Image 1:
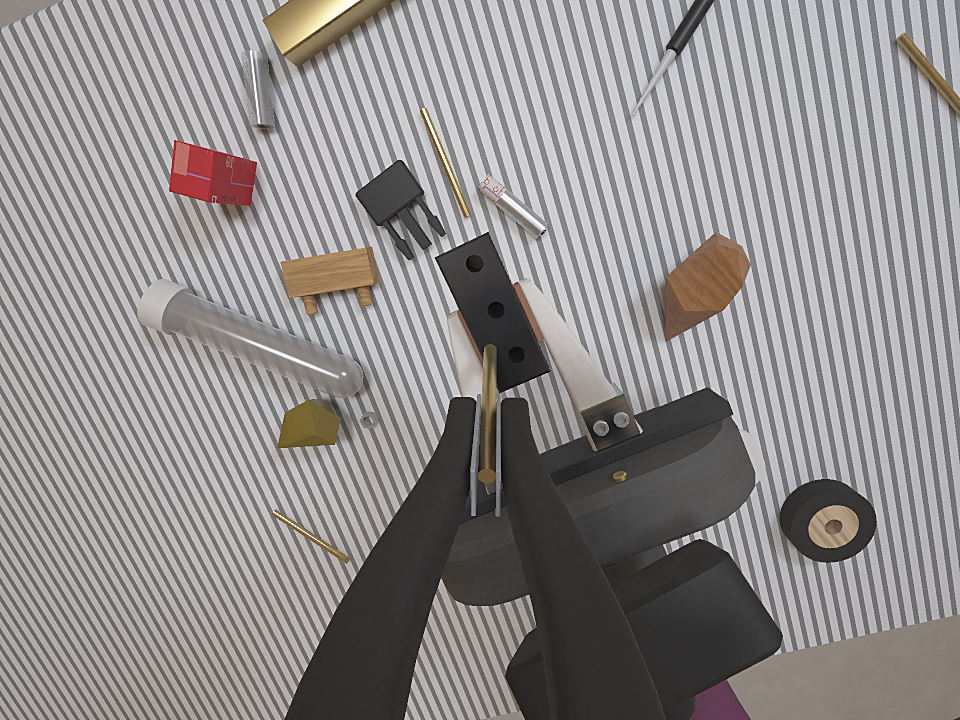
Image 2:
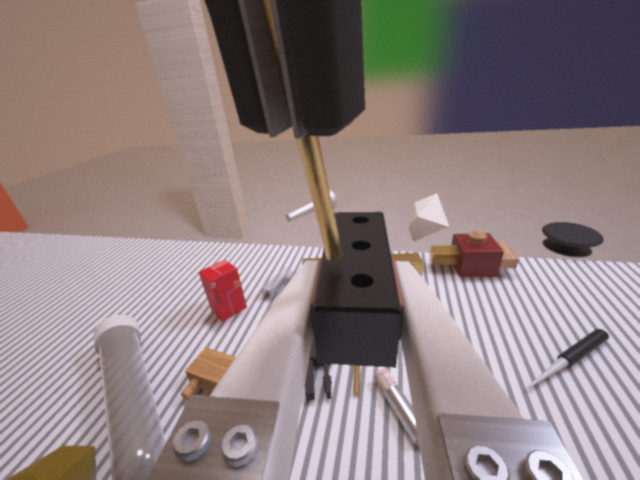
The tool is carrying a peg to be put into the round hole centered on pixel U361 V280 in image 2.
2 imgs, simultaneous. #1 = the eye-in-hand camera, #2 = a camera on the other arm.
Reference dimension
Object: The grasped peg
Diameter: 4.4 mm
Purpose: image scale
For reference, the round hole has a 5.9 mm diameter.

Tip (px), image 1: x=490, y=349
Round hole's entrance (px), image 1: x=516, y=354
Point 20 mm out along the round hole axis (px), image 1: x=518, y=370
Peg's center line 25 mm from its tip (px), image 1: x=489, y=389
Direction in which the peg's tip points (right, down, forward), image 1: [0.03, -0.49, 0.87]
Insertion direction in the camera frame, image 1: [0.03, -0.24, 0.97]
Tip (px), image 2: x=334, y=255
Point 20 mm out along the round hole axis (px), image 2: x=362, y=207
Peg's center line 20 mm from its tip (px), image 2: x=320, y=194
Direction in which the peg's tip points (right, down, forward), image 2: [0.20, 0.71, 0.68]
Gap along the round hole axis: 3.6 mm
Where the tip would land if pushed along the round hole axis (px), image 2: x=334, y=266
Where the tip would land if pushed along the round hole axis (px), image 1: x=490, y=347

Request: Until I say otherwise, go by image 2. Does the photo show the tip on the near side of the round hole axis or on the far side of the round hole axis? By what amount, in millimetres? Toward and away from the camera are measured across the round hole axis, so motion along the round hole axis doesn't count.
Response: 6.5 mm to the far side

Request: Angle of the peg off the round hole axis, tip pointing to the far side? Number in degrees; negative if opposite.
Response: 14
